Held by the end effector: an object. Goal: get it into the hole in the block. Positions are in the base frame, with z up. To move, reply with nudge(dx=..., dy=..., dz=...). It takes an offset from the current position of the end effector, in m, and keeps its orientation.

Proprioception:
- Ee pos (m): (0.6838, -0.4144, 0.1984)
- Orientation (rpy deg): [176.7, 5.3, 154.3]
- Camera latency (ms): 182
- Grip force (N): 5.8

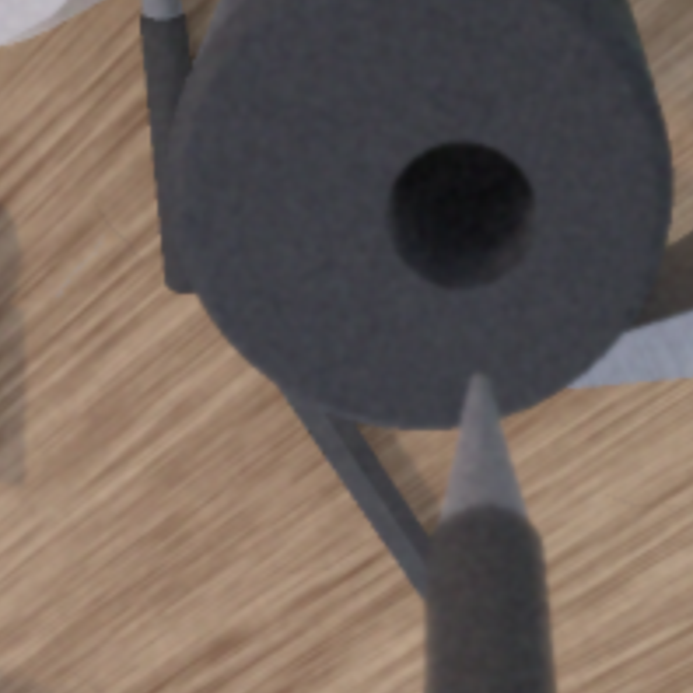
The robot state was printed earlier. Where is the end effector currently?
(0.6838, -0.4144, 0.1984)
